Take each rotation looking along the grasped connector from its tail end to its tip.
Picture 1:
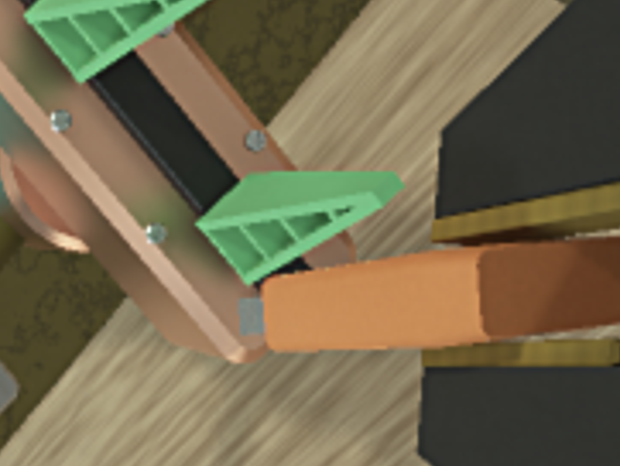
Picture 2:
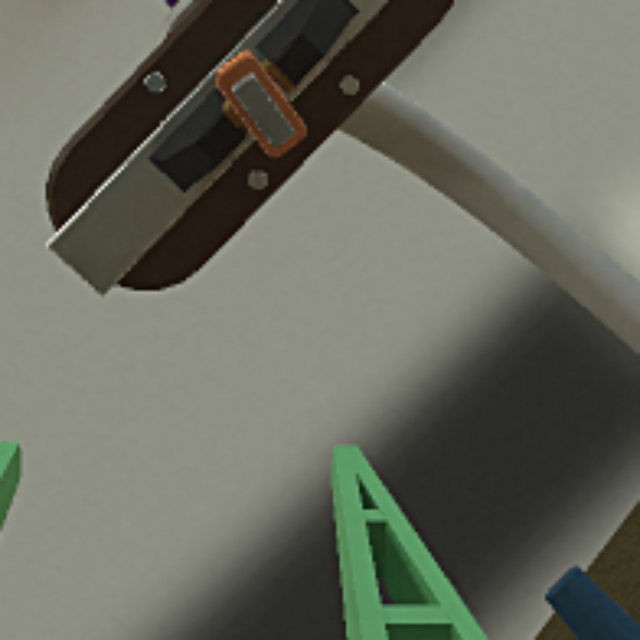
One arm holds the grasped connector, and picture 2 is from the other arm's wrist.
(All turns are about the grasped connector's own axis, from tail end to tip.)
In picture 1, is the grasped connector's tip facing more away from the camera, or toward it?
Away
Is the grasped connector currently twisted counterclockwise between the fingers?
Yes
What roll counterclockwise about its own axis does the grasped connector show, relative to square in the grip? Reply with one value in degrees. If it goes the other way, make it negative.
+9.7
